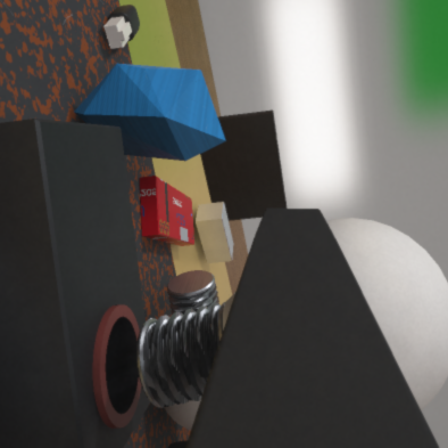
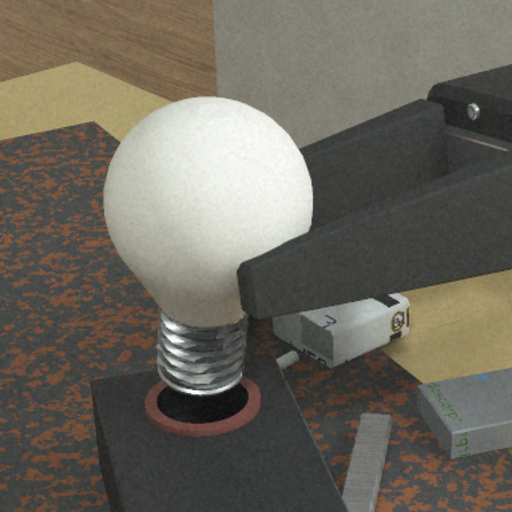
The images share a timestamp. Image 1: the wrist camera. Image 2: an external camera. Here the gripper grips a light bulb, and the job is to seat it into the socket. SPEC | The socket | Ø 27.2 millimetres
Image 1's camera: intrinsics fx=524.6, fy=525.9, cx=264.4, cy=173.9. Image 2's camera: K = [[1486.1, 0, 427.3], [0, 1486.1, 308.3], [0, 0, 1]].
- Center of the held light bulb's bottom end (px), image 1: [154, 362]
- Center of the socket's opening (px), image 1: [123, 363]
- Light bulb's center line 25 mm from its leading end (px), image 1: [235, 345]
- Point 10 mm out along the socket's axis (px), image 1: [156, 361]
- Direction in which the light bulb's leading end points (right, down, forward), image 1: [-0.95, 0.26, 0.16]
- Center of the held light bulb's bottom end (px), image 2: [200, 370]
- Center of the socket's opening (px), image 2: [202, 398]
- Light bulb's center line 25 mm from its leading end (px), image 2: [203, 302]
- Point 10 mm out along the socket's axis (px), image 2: [200, 369]
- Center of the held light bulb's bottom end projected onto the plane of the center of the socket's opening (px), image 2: [202, 397]
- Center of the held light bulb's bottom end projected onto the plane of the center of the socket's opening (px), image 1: [124, 365]

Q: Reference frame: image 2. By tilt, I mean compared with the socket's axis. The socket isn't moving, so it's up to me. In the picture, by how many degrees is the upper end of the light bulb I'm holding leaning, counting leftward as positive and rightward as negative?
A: -5°

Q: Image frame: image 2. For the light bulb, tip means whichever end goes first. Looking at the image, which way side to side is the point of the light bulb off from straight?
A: Left

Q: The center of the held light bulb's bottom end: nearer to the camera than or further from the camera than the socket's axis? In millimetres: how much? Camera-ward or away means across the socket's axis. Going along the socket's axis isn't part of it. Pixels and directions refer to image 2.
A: 0 mm

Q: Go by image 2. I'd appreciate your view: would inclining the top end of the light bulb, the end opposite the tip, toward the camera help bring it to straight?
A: No

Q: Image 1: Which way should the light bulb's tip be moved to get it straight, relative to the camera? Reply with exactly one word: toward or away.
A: toward

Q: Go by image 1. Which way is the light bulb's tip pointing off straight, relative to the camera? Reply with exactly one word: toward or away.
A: away

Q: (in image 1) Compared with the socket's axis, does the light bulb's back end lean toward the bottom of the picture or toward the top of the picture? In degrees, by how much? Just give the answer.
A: 7° up

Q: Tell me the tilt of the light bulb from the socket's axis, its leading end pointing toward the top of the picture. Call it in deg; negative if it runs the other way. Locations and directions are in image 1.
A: -7
